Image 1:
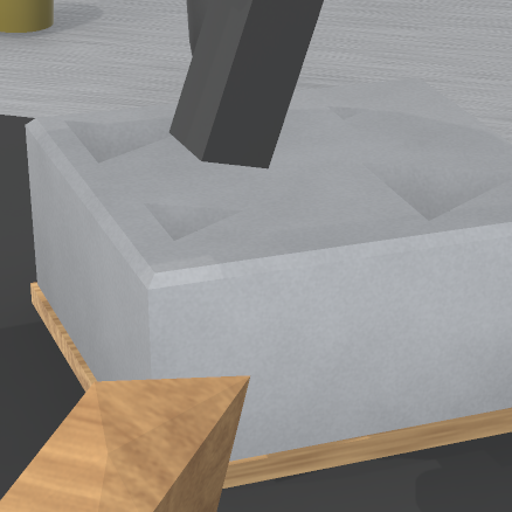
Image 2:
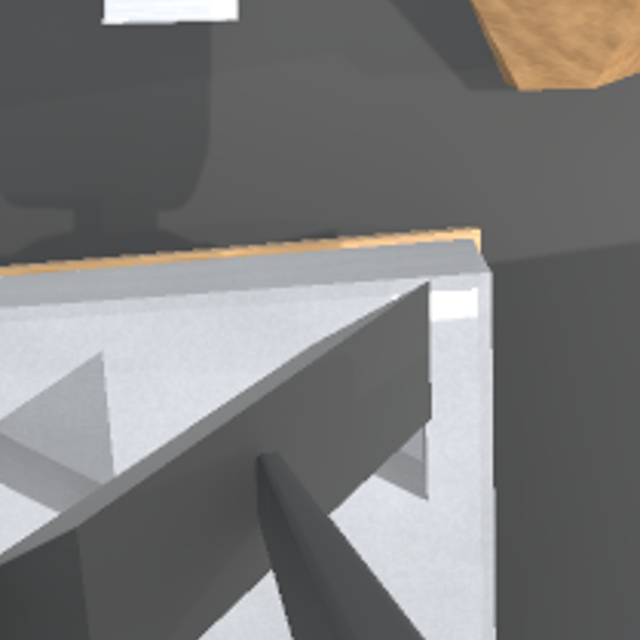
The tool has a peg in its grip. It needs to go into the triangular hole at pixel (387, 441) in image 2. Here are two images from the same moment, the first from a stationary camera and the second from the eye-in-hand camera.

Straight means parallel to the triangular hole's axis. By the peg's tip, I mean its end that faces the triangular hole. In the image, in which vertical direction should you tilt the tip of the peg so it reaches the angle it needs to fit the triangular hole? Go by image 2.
Down

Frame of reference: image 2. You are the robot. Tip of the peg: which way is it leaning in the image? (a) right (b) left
a

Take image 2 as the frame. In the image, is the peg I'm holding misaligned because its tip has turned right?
Yes

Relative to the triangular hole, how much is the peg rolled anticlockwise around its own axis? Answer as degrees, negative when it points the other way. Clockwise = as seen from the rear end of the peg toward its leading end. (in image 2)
-1.2

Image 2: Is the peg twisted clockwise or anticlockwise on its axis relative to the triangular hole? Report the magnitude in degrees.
clockwise, 1.2°

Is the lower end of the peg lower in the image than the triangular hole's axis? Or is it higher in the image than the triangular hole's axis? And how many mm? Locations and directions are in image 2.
higher, 18 mm

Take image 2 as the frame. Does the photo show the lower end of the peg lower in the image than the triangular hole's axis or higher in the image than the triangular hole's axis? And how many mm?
higher, 18 mm
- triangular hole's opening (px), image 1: (187, 217)
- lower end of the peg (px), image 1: (213, 154)
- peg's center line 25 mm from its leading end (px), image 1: (258, 10)
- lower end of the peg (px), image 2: (389, 348)
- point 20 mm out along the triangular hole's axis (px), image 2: (388, 484)
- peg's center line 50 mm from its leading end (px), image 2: (205, 489)
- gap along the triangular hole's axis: 19 mm
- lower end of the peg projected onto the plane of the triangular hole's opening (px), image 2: (388, 320)
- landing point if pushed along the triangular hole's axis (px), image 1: (215, 255)

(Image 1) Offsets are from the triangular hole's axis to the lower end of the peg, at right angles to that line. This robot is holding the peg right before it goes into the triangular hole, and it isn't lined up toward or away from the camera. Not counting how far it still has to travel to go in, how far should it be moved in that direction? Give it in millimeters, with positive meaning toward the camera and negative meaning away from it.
-17 mm

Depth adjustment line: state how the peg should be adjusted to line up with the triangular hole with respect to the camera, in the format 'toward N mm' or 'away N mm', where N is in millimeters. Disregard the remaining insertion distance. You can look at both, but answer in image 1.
away 17 mm

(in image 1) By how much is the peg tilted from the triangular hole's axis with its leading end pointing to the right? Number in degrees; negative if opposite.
-18.7

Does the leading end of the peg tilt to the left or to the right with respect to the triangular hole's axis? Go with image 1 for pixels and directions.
left
